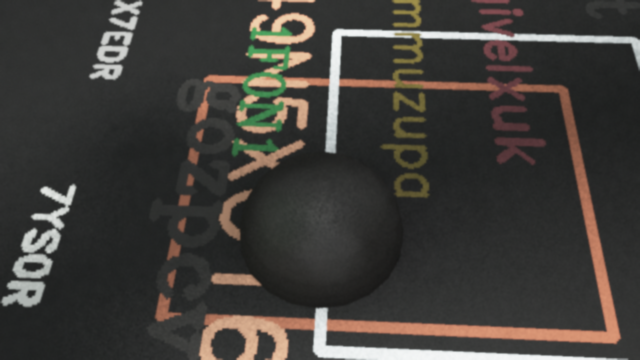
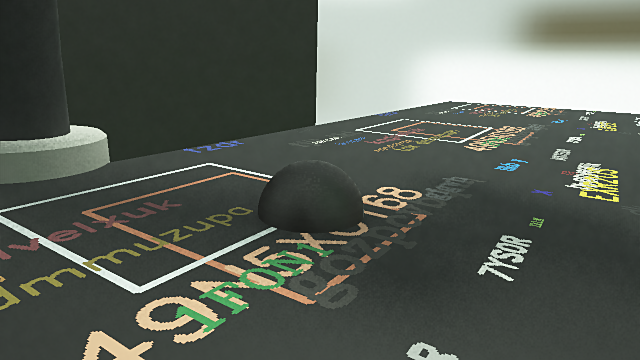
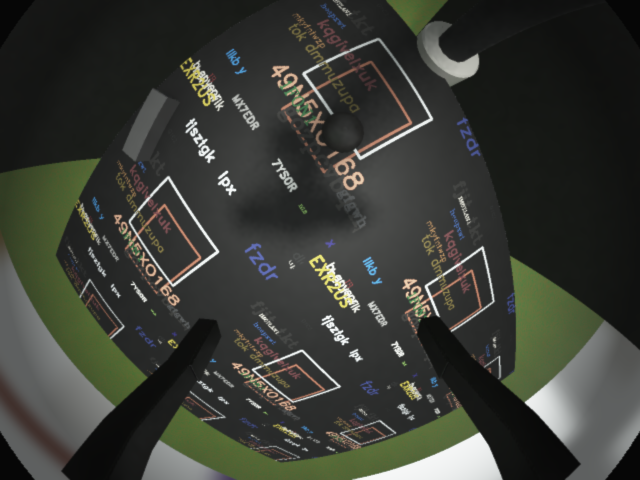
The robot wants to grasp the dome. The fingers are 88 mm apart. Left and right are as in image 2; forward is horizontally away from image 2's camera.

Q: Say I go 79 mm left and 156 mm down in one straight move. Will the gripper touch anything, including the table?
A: No
